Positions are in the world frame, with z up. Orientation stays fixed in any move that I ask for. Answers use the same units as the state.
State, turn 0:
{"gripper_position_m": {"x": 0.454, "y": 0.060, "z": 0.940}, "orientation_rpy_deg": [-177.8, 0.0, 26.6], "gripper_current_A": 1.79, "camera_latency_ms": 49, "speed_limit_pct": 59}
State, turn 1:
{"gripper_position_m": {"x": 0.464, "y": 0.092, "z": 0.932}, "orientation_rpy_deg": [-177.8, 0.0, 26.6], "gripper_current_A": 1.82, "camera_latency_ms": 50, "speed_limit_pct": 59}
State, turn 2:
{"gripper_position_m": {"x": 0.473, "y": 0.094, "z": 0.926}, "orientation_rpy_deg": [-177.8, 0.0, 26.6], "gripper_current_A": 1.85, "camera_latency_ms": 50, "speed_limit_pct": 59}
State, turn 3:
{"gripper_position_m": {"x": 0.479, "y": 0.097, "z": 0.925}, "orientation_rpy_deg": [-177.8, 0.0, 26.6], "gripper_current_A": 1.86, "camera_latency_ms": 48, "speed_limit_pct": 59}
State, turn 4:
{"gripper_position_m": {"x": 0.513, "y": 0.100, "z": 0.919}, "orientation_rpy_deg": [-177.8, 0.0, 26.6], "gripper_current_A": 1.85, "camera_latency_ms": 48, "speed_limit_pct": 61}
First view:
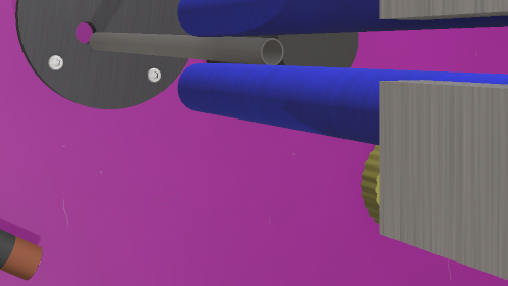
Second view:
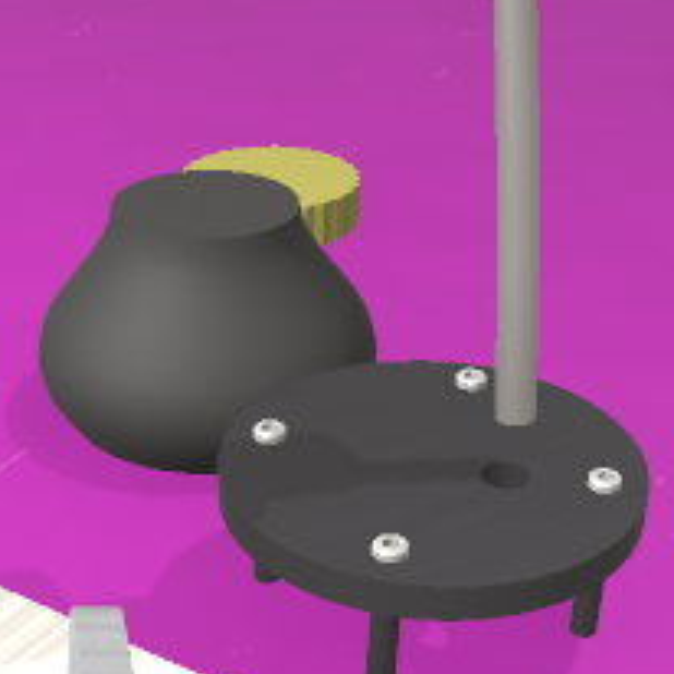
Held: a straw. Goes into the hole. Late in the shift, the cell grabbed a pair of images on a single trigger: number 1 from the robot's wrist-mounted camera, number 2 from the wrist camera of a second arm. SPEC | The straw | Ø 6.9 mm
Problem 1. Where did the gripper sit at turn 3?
{"x": 0.479, "y": 0.097, "z": 0.925}

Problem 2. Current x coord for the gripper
0.513 m
